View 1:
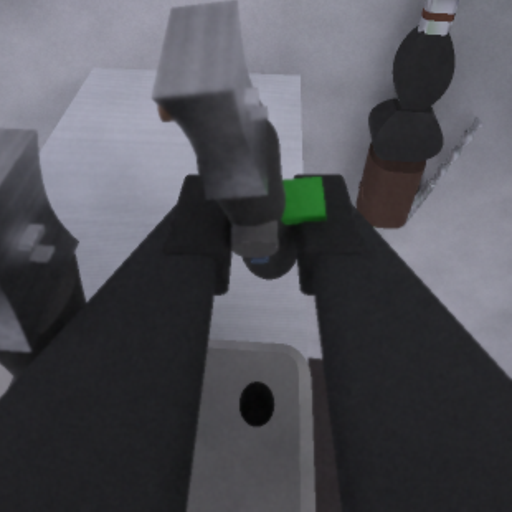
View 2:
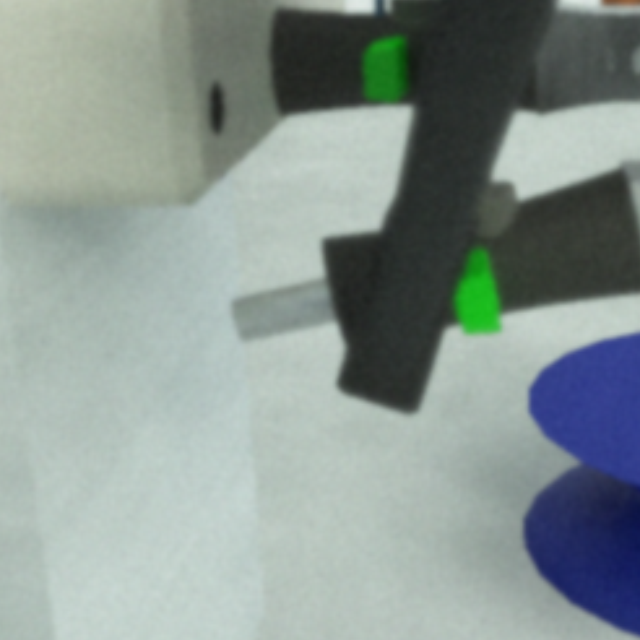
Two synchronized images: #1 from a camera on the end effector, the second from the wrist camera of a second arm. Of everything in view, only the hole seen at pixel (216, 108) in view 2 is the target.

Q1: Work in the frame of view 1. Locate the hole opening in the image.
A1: (256, 403)

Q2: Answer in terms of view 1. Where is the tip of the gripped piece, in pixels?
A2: (277, 259)

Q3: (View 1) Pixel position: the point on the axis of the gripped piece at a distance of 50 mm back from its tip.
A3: (210, 74)

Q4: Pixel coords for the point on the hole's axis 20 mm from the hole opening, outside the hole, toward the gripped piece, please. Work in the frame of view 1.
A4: (255, 333)

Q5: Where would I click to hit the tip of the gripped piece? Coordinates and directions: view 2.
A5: (238, 320)

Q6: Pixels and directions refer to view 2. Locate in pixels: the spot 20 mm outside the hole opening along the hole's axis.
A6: (444, 105)

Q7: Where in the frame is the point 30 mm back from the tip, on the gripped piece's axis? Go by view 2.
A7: (566, 245)

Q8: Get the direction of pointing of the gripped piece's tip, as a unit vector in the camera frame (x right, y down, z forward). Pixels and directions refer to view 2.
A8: [-0.96, 0.22, 0.16]

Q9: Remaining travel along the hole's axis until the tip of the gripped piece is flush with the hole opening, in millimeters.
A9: 1.1 mm

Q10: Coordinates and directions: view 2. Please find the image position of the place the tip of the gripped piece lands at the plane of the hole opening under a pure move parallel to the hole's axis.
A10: (226, 320)

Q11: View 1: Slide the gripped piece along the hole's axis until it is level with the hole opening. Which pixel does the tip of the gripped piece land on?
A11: (277, 263)

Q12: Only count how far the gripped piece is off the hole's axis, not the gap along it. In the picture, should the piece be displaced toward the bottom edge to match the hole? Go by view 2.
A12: No

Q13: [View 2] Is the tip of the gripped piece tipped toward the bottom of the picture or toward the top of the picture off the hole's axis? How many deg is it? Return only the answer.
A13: down, 14°

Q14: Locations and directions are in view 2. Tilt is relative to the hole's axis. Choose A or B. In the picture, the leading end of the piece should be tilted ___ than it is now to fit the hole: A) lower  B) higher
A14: B

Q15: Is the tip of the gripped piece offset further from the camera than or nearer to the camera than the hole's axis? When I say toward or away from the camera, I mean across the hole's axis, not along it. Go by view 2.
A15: further

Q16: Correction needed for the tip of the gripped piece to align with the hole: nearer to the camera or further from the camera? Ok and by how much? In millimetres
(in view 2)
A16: nearer, 3.1 mm

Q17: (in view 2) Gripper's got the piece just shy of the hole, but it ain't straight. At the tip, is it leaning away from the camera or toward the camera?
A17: Toward

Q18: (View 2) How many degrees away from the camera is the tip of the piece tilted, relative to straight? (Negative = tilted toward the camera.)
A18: -5°
